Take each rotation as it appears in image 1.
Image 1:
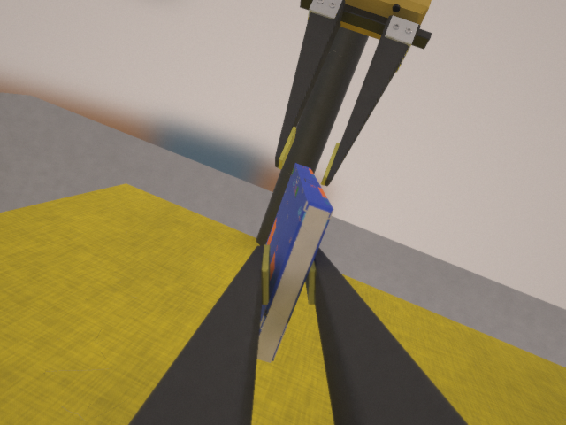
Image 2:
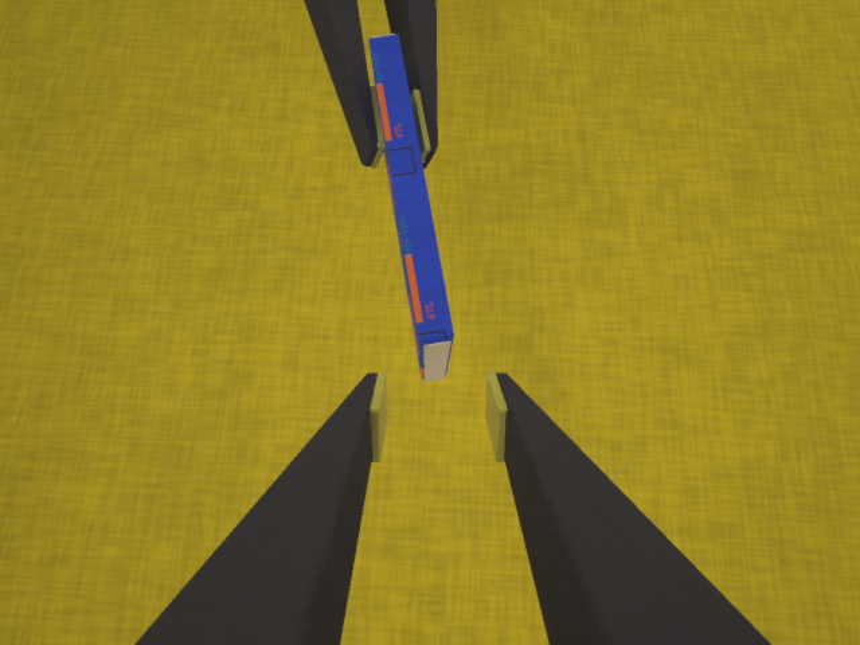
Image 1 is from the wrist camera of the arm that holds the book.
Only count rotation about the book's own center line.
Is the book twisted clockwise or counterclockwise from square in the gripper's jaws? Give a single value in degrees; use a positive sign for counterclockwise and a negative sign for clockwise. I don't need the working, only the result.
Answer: -19

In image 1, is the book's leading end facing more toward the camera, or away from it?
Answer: Away
